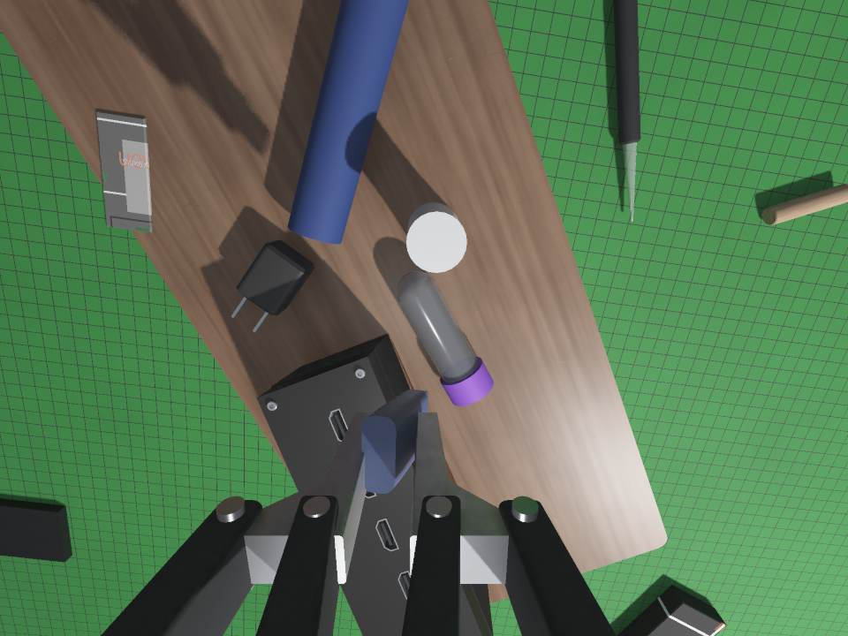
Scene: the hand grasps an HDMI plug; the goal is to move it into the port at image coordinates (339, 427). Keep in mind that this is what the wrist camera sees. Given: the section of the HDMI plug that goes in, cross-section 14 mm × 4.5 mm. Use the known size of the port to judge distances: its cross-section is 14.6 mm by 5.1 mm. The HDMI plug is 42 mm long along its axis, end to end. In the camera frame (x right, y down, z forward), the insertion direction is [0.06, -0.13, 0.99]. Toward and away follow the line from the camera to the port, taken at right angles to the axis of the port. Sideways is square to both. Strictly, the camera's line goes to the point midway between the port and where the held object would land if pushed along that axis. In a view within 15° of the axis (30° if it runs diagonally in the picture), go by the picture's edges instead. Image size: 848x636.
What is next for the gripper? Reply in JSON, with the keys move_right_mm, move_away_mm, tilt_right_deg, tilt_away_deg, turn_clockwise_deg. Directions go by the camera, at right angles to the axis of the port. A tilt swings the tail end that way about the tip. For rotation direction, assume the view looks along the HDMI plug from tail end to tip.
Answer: {"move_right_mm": -24.7, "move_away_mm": 37.2, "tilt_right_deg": 11, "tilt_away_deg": 3, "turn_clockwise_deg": -21}

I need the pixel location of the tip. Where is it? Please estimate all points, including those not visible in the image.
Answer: [421, 411]

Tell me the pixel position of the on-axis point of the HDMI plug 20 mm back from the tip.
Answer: [404, 428]

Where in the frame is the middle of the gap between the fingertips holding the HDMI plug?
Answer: [396, 429]

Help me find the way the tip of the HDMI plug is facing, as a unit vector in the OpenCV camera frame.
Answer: [0.21, 0.01, 0.98]

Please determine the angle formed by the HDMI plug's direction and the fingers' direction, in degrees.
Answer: 20

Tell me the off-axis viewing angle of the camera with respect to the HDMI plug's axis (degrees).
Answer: 19

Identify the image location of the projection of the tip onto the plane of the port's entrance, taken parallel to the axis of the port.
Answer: [428, 378]

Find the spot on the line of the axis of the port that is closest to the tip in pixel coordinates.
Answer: [308, 472]
